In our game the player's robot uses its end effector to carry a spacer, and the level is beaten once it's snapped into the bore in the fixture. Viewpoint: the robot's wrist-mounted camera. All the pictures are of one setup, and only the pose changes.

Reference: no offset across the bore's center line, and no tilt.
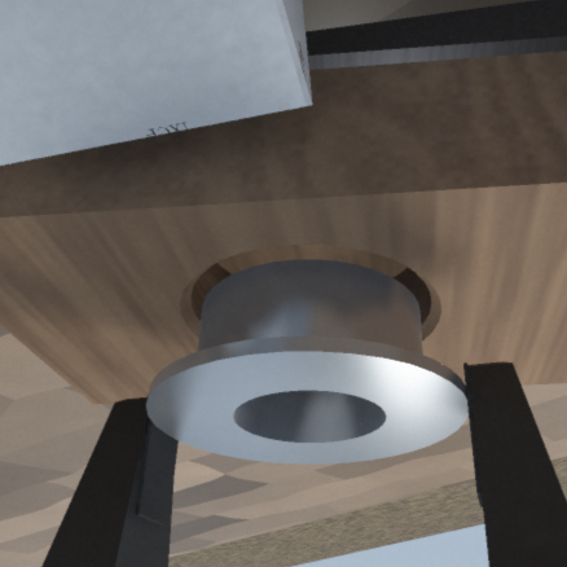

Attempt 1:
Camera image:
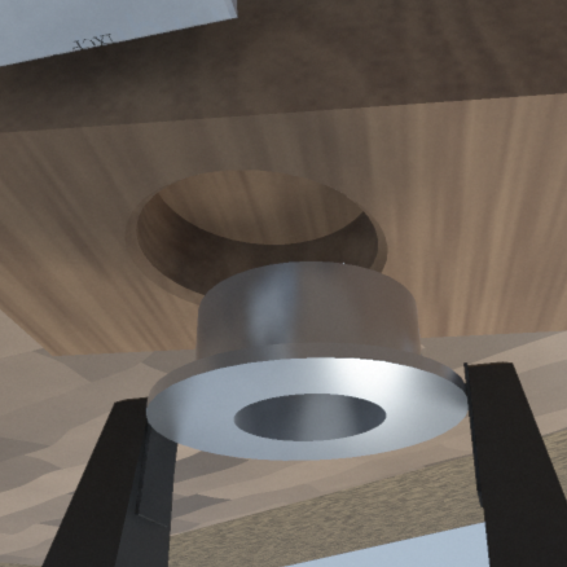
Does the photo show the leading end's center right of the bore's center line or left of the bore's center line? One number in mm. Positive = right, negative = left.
8

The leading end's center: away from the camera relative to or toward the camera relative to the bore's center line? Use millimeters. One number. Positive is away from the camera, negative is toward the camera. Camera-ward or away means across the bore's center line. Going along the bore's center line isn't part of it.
4

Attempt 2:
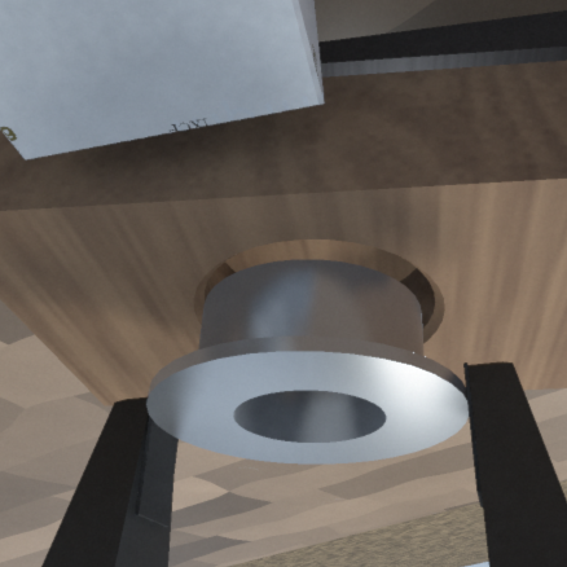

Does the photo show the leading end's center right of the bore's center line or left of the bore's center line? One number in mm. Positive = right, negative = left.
-1

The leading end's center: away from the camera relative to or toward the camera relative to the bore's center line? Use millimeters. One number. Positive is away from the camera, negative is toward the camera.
-3

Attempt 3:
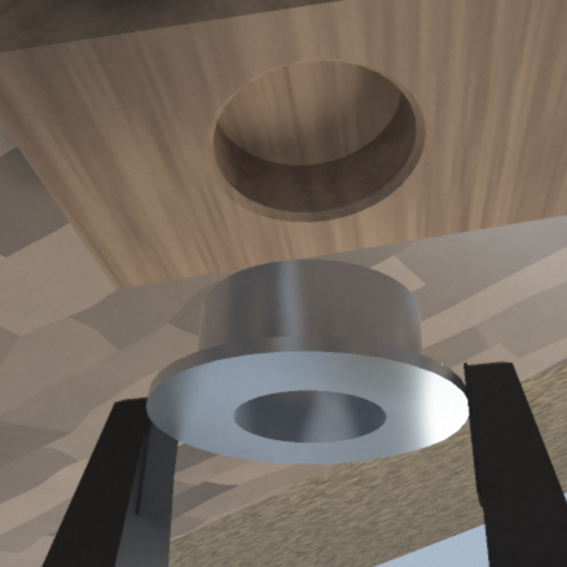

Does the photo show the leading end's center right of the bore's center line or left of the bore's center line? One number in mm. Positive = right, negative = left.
-5

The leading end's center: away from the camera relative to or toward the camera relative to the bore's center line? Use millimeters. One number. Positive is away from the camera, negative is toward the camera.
1

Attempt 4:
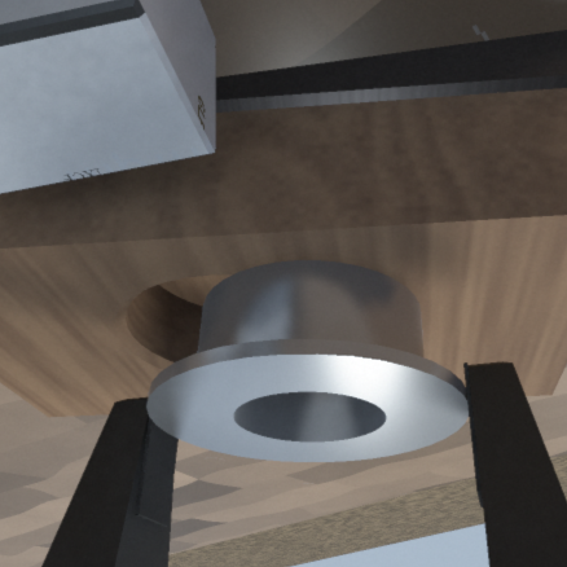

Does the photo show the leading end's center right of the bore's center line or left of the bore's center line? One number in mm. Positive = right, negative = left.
11

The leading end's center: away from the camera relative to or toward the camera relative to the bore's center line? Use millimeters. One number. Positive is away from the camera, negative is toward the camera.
-10

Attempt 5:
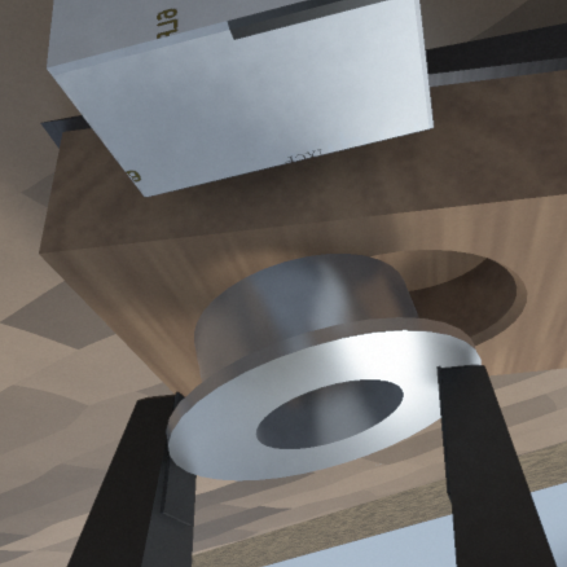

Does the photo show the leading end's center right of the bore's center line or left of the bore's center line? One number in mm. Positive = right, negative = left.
-17

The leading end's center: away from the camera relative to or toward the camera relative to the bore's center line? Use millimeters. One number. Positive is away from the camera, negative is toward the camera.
-8

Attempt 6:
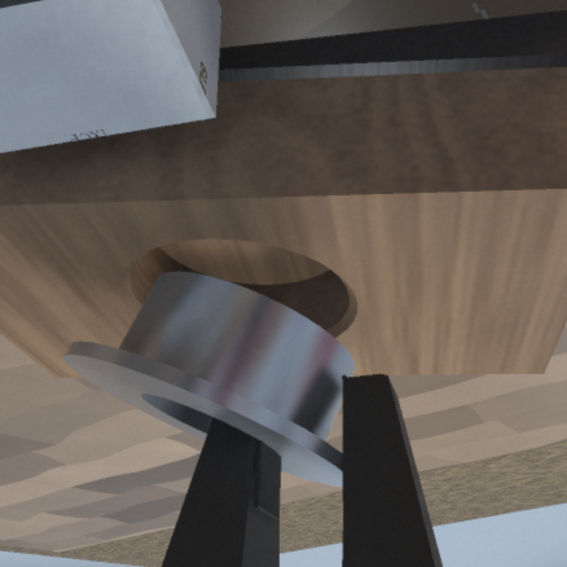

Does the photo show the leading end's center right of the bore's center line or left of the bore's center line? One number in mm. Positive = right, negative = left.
3

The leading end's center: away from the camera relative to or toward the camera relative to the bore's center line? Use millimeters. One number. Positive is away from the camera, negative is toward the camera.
-7
